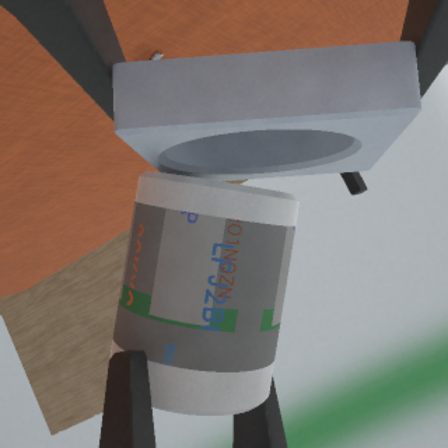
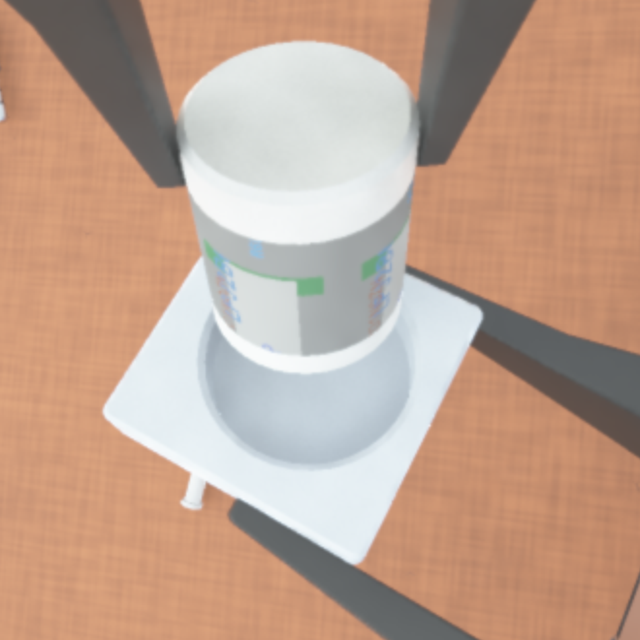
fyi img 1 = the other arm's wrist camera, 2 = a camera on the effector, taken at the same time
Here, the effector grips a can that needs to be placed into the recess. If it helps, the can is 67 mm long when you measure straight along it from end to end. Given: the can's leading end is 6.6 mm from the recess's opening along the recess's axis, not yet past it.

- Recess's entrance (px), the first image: (260, 155)
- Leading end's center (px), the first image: (220, 183)
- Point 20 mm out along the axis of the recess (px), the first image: (264, 218)
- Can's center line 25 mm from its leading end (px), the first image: (208, 258)
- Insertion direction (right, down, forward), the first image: [-0.07, -0.99, 0.14]
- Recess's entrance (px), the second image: (308, 356)
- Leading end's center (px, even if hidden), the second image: (306, 296)
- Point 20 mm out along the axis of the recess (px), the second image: (306, 333)
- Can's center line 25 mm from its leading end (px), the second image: (303, 238)
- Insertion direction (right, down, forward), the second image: [0.06, 0.39, 0.92]
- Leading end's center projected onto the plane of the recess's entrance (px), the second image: (307, 304)
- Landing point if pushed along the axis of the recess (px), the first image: (219, 163)

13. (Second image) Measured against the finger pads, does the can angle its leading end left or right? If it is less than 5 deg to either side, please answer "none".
none

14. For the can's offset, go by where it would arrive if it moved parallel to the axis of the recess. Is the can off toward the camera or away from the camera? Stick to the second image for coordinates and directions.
away from the camera

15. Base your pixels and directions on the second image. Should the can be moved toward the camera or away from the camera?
toward the camera

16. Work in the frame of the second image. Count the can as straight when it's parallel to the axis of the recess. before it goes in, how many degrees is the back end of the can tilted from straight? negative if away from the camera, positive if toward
-15°
